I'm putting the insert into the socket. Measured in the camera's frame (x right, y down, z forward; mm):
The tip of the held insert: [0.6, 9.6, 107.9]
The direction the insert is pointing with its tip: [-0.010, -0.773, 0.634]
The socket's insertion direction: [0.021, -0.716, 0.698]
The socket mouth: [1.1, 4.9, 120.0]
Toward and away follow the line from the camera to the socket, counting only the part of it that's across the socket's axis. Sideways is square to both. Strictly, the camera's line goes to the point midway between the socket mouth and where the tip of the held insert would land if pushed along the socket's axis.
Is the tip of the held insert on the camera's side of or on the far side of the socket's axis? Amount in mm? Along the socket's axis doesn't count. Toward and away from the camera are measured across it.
5 mm to the camera's side

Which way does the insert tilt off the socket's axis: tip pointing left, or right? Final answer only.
left

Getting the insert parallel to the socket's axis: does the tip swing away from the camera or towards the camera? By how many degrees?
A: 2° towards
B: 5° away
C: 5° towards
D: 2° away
B

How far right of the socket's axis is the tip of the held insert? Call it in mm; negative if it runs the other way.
0
